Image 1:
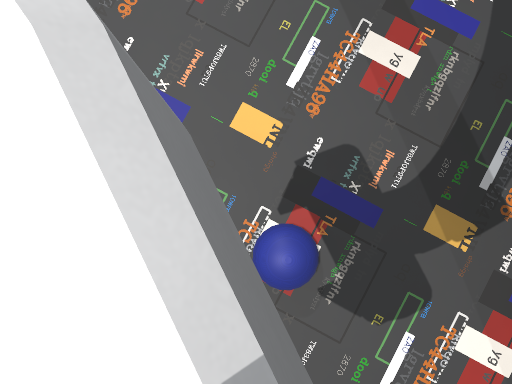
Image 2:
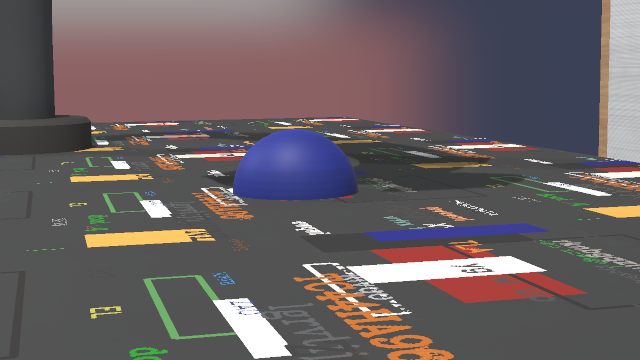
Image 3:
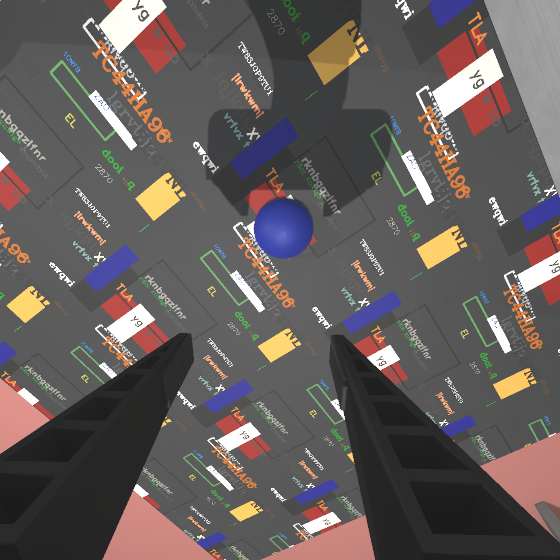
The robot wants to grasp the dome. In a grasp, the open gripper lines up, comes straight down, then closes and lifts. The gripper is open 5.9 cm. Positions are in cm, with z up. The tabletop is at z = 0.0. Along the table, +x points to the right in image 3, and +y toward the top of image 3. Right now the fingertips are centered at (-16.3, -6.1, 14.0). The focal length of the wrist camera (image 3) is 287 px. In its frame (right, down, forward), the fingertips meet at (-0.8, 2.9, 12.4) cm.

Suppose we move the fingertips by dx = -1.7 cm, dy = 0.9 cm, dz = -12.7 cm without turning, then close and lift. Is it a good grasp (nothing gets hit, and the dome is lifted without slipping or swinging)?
No.

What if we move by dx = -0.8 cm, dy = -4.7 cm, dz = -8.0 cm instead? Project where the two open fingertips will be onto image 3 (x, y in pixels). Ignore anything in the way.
(221, 342) and (300, 343)

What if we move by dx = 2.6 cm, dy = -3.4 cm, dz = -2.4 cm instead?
(258, 376) and (367, 378)

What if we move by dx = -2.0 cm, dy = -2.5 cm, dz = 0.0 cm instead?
(155, 393) and (282, 395)

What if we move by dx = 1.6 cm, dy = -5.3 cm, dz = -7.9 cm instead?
(253, 350) and (332, 351)
